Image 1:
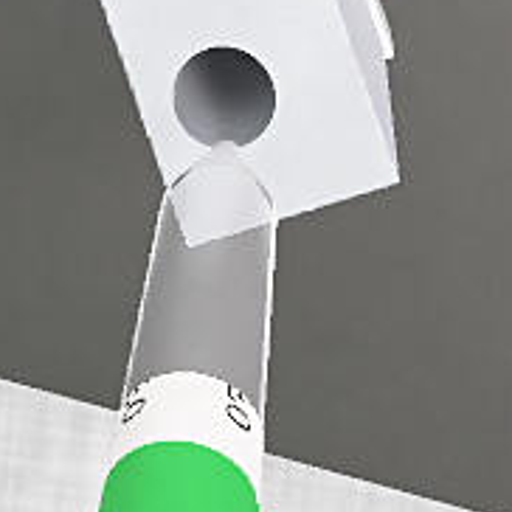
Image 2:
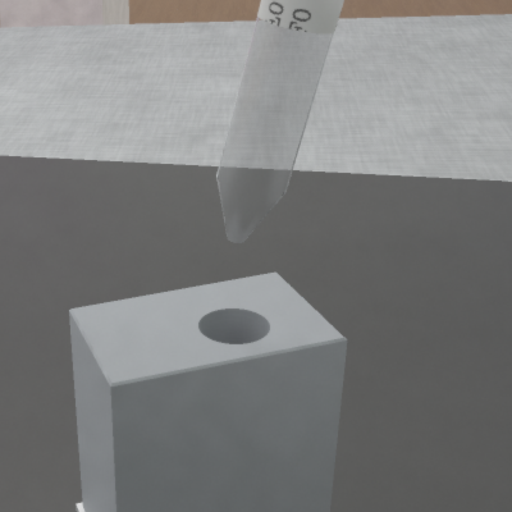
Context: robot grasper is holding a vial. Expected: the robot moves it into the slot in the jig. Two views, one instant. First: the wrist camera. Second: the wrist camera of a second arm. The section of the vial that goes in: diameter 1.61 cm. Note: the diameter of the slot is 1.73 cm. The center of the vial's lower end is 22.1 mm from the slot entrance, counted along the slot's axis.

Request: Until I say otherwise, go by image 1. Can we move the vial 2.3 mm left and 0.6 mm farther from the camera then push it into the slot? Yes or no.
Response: No. Swing the vial's back end 3.0° left and 12.3° closer to the camera, pivoting on its leading end. Then make that move, and push it straight in.
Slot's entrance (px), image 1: (223, 97)
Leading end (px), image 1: (226, 151)
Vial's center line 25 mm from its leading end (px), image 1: (211, 270)
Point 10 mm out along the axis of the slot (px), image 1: (218, 120)
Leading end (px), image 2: (235, 239)
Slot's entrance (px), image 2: (234, 325)
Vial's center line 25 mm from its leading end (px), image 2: (263, 138)
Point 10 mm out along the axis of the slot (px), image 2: (235, 289)
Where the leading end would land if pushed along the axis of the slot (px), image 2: (232, 320)
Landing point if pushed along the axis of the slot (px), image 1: (238, 97)
